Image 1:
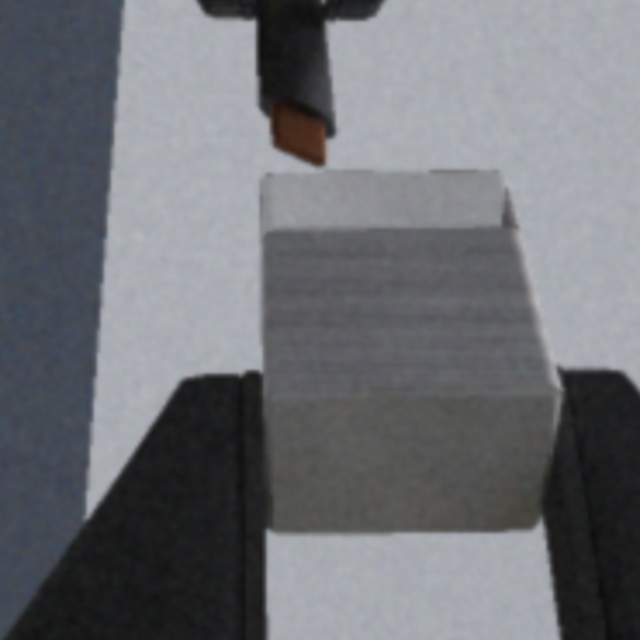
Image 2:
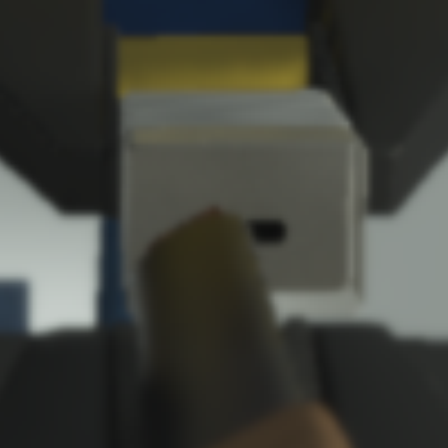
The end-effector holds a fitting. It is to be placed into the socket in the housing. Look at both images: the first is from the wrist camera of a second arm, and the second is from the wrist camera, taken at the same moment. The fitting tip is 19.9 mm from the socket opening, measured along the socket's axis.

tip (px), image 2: (184, 231)
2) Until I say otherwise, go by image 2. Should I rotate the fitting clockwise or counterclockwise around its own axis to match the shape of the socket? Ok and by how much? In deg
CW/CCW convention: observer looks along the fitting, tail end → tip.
clockwise, 31 degrees
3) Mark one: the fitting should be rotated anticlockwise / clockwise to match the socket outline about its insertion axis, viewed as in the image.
clockwise
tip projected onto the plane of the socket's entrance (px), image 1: (307, 286)
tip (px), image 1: (299, 153)
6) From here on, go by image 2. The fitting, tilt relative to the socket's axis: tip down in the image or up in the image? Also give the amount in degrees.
0 degrees
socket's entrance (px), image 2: (245, 231)
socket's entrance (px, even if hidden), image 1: (379, 239)
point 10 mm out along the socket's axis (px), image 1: (370, 170)
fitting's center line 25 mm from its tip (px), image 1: (291, 25)
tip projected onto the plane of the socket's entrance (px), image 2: (172, 172)
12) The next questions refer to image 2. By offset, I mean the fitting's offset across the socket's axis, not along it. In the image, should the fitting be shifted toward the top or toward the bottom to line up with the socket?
Toward the bottom
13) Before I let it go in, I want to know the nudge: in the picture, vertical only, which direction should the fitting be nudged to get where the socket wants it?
Down
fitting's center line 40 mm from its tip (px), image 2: (222, 423)
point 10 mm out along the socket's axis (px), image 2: (255, 263)
